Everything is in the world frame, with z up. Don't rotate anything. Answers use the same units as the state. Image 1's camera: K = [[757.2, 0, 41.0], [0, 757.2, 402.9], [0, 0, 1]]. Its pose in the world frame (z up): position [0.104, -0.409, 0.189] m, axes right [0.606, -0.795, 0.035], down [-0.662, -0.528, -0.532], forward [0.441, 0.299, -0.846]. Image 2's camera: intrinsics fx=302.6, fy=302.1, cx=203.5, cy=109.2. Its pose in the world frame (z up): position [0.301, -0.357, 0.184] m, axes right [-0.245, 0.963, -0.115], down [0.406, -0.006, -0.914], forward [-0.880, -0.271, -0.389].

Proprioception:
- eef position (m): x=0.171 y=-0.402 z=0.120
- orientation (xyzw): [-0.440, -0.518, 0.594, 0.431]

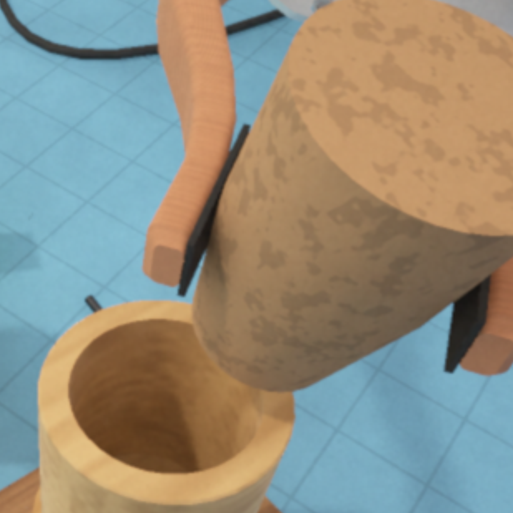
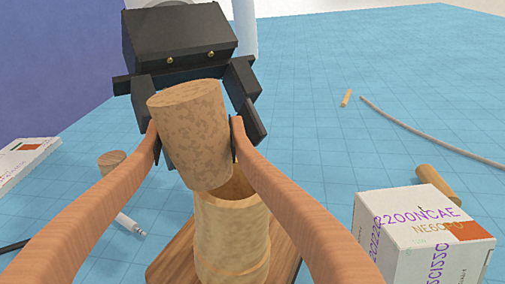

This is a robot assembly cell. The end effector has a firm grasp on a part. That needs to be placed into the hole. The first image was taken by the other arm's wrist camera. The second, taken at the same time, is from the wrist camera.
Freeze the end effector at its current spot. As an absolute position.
x=0.171 y=-0.402 z=0.120

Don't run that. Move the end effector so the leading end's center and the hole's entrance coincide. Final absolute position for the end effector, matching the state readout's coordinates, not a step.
x=0.158 y=-0.394 z=0.109
